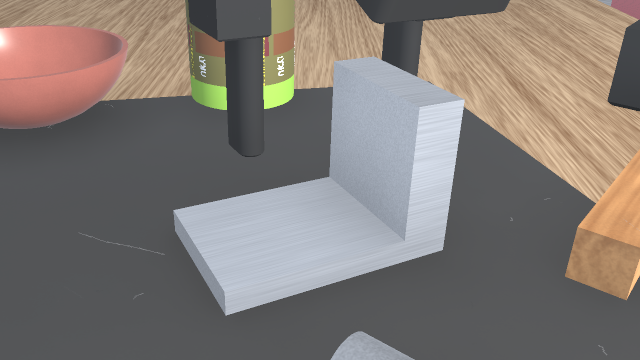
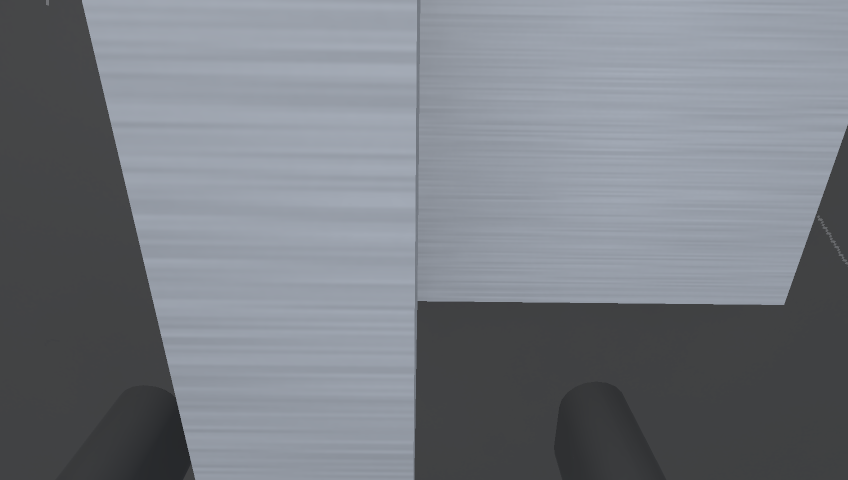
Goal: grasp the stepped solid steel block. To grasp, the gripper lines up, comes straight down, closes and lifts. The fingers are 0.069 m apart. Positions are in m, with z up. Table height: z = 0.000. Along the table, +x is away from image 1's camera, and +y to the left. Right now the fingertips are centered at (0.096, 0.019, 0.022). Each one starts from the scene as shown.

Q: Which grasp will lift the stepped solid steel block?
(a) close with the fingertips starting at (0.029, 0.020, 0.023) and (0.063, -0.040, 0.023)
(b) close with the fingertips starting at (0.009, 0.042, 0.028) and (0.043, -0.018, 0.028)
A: (a)

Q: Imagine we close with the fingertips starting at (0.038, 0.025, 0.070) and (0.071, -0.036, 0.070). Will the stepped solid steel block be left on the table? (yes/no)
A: yes

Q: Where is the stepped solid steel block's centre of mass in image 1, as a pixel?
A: (351, 182)

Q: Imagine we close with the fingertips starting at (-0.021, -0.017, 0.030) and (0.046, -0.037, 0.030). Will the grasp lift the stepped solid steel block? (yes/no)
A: no

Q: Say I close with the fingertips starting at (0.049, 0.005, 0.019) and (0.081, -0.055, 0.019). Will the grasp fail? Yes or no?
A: No

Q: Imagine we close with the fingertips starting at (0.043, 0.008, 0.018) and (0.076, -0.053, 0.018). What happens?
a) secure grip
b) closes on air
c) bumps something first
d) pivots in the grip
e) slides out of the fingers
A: a

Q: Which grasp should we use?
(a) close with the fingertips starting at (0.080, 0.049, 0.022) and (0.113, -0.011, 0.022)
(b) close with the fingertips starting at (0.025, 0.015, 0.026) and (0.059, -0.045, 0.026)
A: (b)
